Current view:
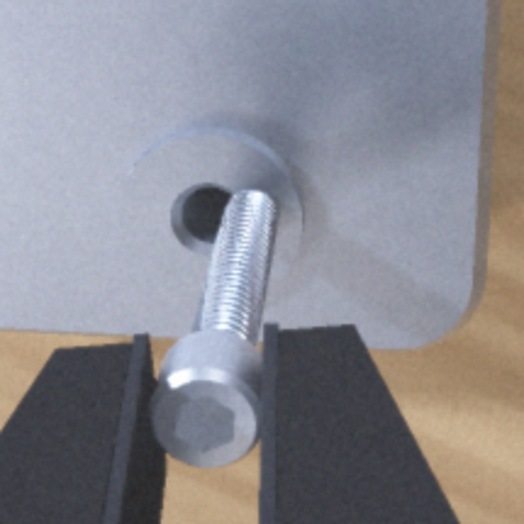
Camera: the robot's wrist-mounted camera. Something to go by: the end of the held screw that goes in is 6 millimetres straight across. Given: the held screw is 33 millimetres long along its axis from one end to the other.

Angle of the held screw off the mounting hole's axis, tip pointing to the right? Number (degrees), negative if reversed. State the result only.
-2
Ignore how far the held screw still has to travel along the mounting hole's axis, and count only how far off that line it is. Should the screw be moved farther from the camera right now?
Yes
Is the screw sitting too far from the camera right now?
No
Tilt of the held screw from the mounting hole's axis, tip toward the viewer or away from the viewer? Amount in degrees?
away, 1 degree
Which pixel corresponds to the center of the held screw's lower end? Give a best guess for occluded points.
(252, 214)
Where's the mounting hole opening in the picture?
(210, 220)
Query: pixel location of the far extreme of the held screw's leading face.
(245, 237)
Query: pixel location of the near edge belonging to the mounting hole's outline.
(218, 193)
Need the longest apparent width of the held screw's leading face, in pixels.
55 px
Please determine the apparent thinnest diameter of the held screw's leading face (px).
48 px
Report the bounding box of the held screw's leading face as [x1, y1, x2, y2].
[225, 189, 279, 238]
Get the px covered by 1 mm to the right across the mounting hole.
9.4
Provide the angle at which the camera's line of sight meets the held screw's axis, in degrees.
30 degrees
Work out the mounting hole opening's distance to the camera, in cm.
13.2 cm
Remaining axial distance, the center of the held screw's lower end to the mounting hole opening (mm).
0.2 mm
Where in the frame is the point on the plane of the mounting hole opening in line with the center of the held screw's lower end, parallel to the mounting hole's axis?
(252, 213)
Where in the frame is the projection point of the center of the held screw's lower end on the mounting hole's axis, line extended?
(210, 221)
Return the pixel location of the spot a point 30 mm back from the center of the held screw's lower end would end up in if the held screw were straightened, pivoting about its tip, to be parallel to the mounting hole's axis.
(199, 402)
